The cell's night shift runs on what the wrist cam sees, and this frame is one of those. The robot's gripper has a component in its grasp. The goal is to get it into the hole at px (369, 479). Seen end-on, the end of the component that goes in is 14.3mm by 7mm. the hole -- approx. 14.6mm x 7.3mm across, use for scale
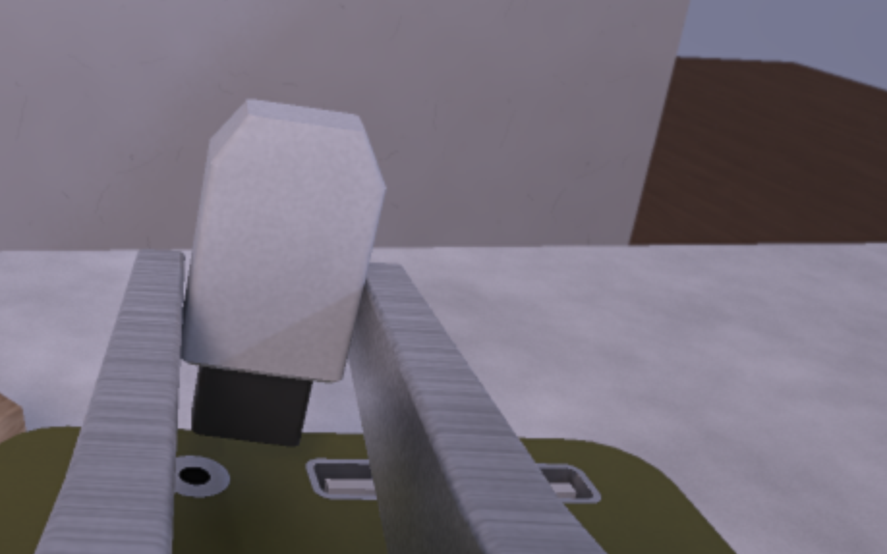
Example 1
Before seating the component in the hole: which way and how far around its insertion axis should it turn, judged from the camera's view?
counterclockwise 6°

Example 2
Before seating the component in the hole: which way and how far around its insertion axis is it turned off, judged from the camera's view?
clockwise 6°

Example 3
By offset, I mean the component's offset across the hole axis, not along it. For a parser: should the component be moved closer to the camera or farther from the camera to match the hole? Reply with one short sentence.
It should be moved farther from the camera.

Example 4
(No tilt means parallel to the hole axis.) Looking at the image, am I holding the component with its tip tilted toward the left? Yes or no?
Yes

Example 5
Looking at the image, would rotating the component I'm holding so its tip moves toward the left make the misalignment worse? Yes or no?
Yes

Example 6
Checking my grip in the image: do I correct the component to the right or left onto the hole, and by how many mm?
Right, 17.4 mm
